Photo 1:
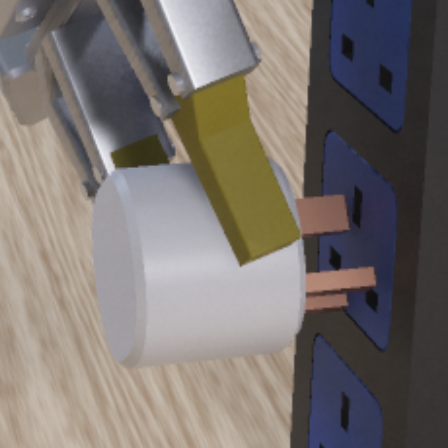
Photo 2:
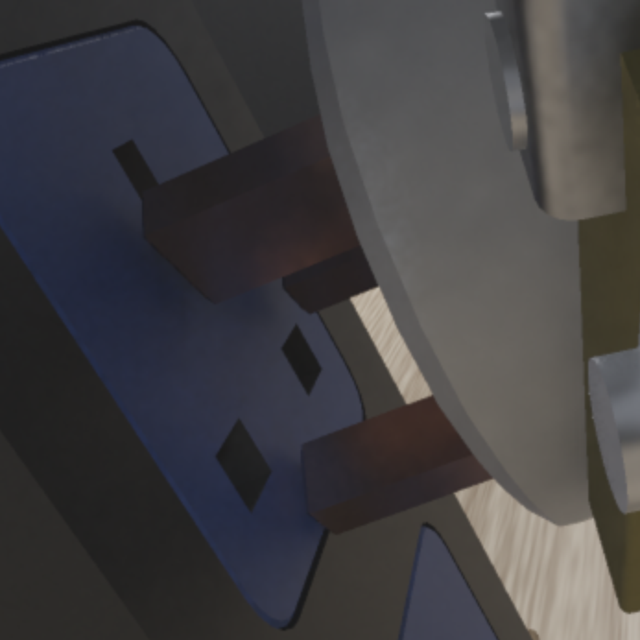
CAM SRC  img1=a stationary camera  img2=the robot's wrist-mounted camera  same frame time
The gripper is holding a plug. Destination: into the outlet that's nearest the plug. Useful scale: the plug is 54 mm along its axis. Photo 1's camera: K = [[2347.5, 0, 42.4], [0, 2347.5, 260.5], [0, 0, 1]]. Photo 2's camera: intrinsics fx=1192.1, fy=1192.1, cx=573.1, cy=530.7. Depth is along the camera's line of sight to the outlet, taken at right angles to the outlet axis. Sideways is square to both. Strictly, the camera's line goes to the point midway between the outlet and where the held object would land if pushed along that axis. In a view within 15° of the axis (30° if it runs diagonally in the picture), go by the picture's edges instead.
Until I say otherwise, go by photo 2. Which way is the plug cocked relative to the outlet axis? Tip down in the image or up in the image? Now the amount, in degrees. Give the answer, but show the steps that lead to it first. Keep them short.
Tip at (235, 312)
20 mm back along its center line: (479, 213)
If it were straight, that would be at (477, 203)
The difference has a component of 10.1 px down in the image
At about 14.52 px/mm, that's 10.1 / 14.52 = 0.7 mm
Its back end leans asin(0.7 / 20) = 2° that way, so its tip points up in the image
So: Up, 2°
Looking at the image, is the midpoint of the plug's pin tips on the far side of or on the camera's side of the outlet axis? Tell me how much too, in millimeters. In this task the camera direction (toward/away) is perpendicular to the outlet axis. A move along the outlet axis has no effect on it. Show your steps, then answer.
Photo 2: tip at (235, 312), outlet at (211, 296)
Photo 1: tip at (351, 247), outlet at (355, 238)
Let g be the gap along the axis, d the offset away from photo 2's camera, and s the offset downward in photo 2
s ≈ 1.8 mm
In photo 2 it looks 1.0 mm out along the axis: 0.94 g + 0.35 d = 1.0
In photo 1 it looks 1.0 mm out along the axis: 0.94 g - 0.3 d + 0.19 s = 1.0
Solving: g = 0.9 mm, d = 0.5 mm
So: Far side, 0.5 mm
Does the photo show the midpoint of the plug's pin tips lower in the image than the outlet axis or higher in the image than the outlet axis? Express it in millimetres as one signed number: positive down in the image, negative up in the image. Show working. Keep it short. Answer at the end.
Tip at (235, 312), outlet at (211, 296)
Gap along the axis ≈ 0.9 mm
Pushed straight in, it lands at (225, 317)
Its miss has a component of 24.7 px down in the image
Scale that way ≈ 14.05 px/mm
Offset = 24.7 / 14.05 = 1.8 mm
So: 1.8
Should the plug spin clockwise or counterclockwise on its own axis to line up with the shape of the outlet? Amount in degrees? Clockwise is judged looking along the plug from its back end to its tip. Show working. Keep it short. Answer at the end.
Across its tip, its midline runs from (224, 176) to (247, 471)
Matched to the outlet, that would run from (280, 260) to (174, 382)
So it's rolled about 35° counterclockwise
So: Clockwise, 35°
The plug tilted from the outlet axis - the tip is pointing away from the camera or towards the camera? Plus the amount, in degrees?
Away, 2°
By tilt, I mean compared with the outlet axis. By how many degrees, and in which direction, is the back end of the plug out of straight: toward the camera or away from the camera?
2°, toward the camera
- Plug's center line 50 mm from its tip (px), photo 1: (129, 269)
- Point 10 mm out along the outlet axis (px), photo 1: (312, 242)
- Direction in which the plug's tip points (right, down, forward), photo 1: [0.98, -0.10, 0.17]
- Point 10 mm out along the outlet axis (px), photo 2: (331, 241)
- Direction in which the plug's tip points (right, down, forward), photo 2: [-0.93, 0.32, 0.20]
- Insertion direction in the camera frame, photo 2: [-0.92, 0.36, 0.17]
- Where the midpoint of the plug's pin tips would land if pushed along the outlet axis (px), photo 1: (355, 246)
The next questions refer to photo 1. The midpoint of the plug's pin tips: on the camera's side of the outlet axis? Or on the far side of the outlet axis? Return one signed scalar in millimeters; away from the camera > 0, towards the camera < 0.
0.6
